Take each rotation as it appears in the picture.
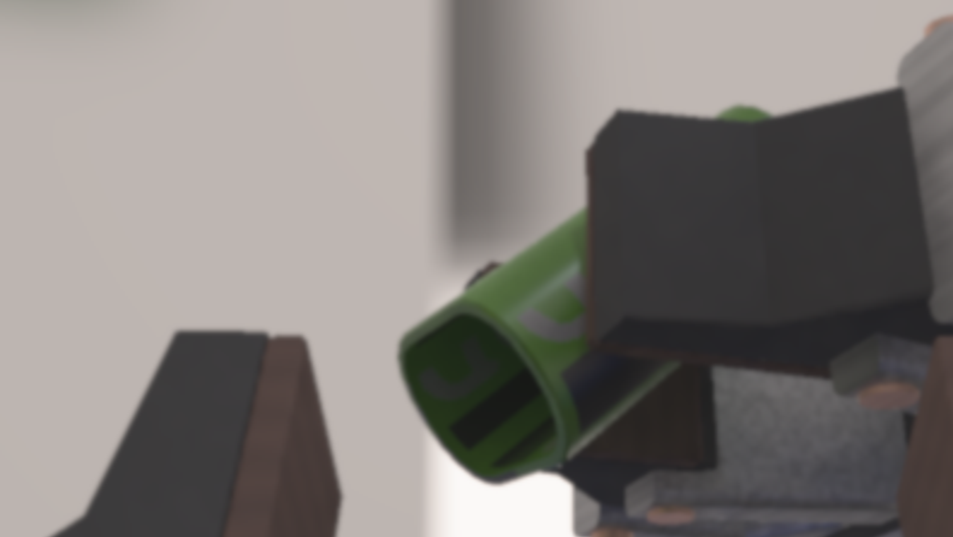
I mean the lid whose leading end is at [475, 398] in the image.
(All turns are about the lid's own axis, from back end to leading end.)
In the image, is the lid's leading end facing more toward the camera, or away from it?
Toward
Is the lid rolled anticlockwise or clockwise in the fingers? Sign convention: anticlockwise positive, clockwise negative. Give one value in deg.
-6.6
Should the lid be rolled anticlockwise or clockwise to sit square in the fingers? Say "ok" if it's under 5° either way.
Anticlockwise
